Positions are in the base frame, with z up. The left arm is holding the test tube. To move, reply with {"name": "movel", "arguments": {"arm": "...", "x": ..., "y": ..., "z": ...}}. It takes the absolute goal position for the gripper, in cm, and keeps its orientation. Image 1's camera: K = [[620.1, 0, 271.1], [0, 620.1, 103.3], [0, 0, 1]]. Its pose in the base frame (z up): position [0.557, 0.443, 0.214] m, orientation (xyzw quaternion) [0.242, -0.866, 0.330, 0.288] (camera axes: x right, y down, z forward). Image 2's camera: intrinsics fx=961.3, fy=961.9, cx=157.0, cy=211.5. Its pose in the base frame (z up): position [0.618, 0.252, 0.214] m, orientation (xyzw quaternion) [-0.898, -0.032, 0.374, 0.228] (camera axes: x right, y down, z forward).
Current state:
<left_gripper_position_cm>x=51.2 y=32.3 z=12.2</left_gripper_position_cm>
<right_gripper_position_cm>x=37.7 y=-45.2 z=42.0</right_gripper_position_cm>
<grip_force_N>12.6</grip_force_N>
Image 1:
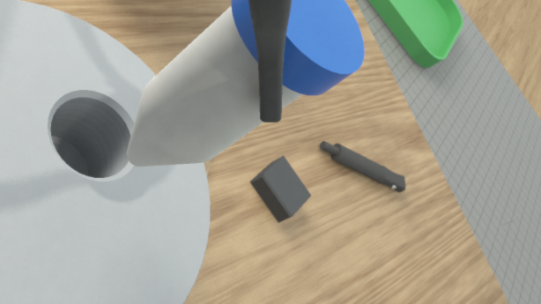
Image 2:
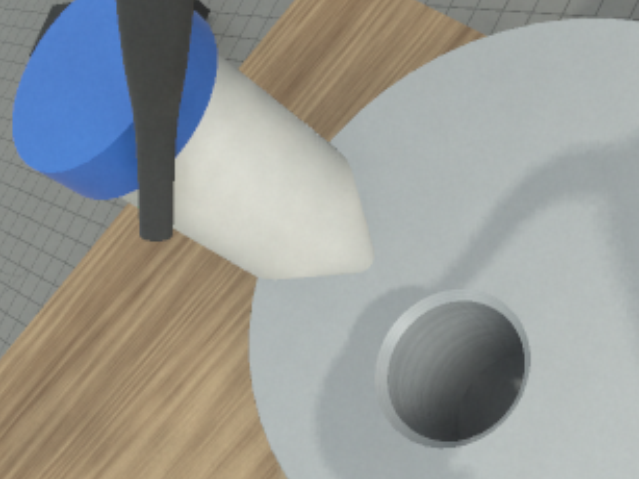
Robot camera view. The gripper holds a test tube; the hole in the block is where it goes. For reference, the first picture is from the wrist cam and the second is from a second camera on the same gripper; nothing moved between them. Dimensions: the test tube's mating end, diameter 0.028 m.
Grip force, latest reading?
12.6 N
